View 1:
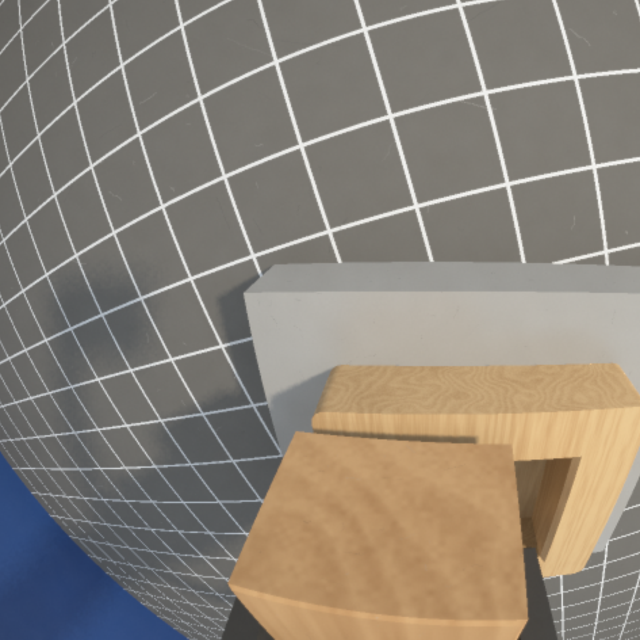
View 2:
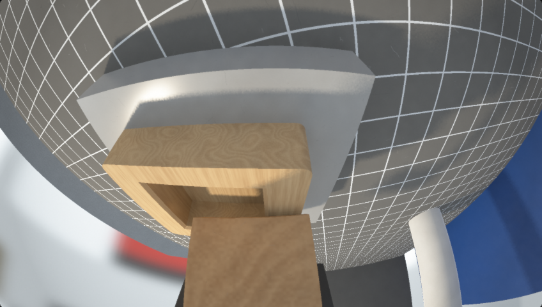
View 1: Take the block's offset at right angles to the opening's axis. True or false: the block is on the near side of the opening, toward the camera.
True

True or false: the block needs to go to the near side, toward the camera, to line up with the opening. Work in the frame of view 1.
False

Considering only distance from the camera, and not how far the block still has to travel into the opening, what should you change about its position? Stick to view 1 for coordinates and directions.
Move it farther from the camera

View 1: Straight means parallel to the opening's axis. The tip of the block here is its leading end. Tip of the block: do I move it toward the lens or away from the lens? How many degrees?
Away from the lens, 2°

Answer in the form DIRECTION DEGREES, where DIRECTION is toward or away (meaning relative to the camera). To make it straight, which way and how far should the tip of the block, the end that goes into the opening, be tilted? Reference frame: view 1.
away 2

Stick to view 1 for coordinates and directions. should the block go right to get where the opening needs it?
yes

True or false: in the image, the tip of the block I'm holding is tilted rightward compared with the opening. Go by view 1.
True

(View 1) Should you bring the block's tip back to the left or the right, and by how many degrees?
The left, 4°
